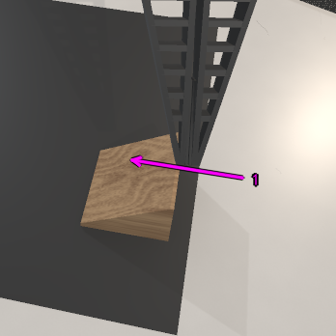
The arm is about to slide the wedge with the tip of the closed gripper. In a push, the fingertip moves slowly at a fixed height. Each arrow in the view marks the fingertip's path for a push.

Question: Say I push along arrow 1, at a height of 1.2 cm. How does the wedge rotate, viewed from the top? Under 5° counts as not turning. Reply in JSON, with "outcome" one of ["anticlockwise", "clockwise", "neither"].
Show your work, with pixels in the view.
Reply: The push goes from (242, 177) to (132, 160).
In the view, it goes mostly left.
The center of mass is at (144, 185).
The push's line passes above the center of mass.
Pushing left, above the center of mass, turns it counterclockwise.
Answer: {"outcome": "anticlockwise"}
